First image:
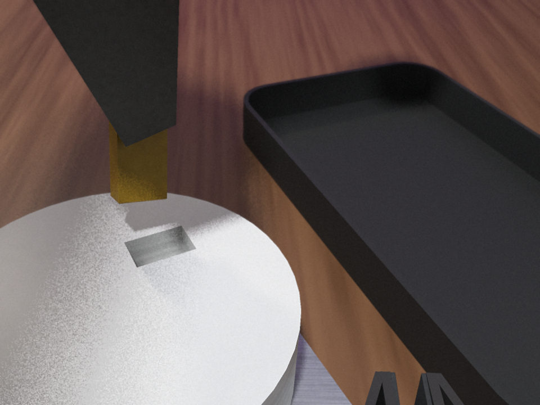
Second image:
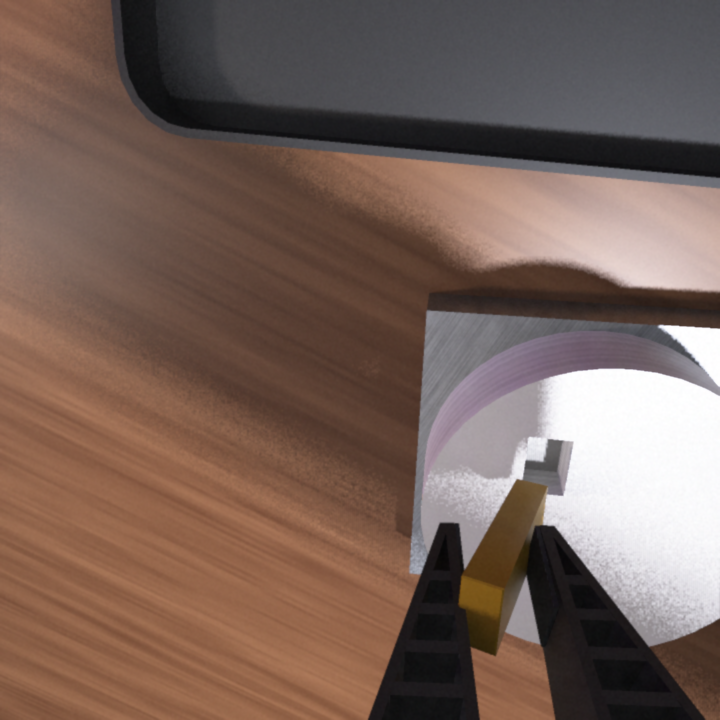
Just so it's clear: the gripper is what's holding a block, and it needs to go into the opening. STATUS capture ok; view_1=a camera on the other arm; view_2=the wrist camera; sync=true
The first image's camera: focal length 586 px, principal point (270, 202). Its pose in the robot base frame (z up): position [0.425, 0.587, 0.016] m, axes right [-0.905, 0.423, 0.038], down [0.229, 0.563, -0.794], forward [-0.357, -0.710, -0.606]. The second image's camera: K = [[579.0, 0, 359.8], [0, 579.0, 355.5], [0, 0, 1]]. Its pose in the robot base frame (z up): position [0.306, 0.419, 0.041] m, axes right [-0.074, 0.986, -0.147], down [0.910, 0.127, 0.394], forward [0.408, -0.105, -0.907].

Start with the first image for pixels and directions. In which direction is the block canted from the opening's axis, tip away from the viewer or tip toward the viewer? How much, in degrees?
21° toward
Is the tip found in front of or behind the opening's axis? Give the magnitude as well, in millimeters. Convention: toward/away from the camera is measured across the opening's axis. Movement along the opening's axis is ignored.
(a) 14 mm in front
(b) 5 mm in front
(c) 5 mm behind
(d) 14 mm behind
c
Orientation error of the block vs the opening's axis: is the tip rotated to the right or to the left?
left
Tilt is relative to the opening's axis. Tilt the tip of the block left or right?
Right
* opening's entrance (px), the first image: (160, 245)
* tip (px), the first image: (138, 198)
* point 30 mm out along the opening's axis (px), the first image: (151, 160)
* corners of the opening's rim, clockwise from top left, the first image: (124, 242), (181, 225), (196, 248), (136, 267)
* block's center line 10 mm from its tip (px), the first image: (138, 164)
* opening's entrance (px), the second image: (546, 467)
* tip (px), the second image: (529, 507)
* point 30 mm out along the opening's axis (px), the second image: (565, 541)
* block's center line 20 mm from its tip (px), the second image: (512, 542)
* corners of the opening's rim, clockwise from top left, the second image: (528, 437), (574, 441), (563, 496), (520, 491)
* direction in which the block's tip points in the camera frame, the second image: [0.44, -0.17, 0.88]
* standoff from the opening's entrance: 15 mm
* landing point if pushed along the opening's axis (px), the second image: (522, 474)
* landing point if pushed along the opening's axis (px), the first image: (143, 236)
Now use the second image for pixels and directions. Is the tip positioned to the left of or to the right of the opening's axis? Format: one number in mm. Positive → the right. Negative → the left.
-7
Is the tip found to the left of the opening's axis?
yes
